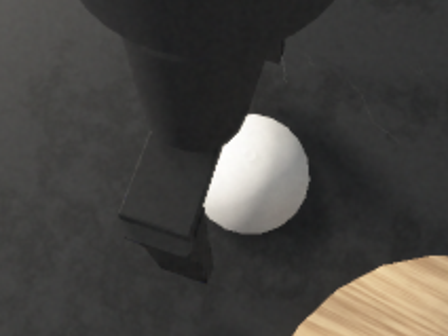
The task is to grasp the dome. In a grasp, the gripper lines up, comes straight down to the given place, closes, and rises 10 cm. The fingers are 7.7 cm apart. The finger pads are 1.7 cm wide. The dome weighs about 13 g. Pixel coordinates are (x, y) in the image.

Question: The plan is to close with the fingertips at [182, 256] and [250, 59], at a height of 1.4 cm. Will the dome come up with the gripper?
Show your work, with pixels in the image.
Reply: Way in: clear.
The fingers overlap it by 0.8 cm from their tips.
They meet a corner or a slope.
That's too steep for friction to hold.
Answer: No
